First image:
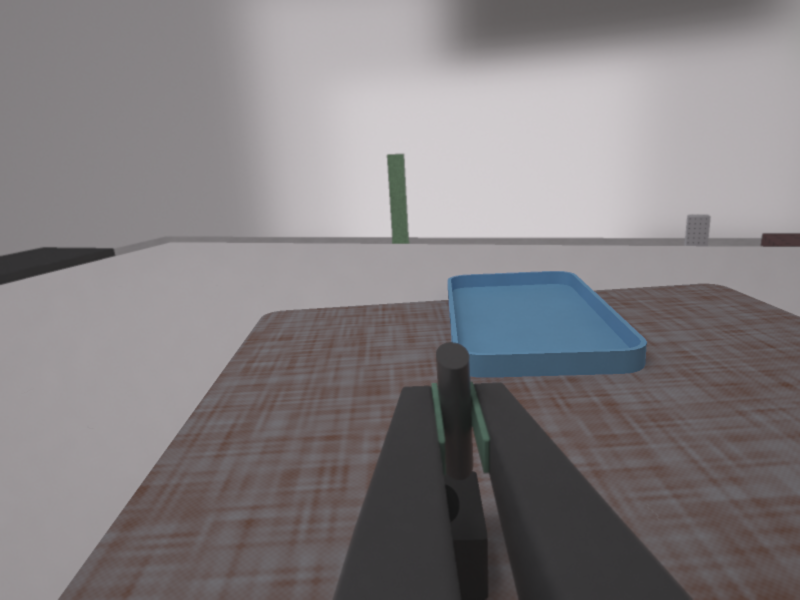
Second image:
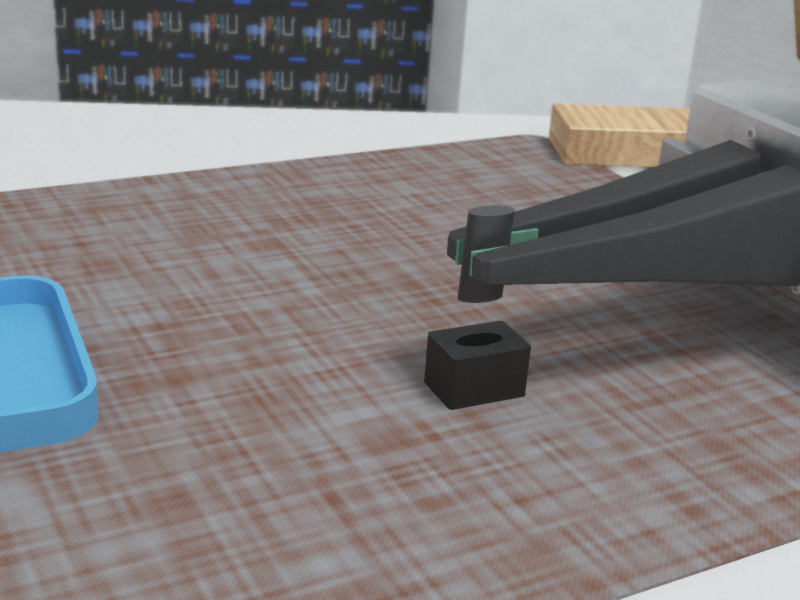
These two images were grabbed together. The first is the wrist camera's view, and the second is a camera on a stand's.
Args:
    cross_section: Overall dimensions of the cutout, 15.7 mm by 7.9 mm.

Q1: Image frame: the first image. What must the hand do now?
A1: Shift the grasped oval peg 0.38 cm to the left and 0.09 cm further from the camera. Then push it straight in.
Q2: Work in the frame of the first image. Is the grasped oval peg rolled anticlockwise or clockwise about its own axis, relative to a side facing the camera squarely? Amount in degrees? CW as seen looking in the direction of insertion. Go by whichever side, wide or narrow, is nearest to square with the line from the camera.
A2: Anticlockwise, 4°
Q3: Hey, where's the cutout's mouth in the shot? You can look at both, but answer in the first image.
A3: [443, 502]
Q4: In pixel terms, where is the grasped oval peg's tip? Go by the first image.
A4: [457, 460]
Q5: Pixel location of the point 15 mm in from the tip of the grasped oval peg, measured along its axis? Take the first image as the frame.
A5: [454, 406]
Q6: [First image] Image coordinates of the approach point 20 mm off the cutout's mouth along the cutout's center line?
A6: [441, 433]
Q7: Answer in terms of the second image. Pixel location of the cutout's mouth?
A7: [479, 339]
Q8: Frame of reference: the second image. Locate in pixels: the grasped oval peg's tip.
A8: [480, 296]
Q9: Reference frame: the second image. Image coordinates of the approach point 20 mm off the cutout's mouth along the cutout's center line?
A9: [485, 281]
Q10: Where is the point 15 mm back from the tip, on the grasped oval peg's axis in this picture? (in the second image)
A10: [486, 252]
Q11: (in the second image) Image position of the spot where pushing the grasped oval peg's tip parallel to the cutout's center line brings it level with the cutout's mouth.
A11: [476, 333]
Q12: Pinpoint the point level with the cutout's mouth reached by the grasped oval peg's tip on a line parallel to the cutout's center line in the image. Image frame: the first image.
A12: [459, 504]
